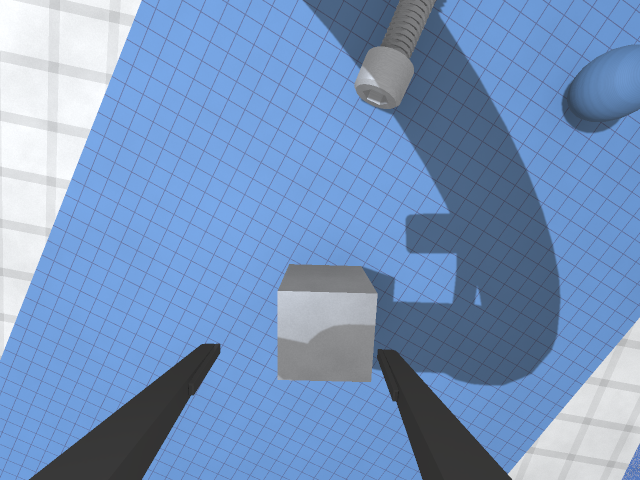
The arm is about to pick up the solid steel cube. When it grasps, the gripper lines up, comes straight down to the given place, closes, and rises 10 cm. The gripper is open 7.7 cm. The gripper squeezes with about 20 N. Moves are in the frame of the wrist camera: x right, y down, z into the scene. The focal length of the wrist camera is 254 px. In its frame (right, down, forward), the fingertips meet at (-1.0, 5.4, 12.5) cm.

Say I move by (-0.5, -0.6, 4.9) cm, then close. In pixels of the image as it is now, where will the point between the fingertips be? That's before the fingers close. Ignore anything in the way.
(298, 310)

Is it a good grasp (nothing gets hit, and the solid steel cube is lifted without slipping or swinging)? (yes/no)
no
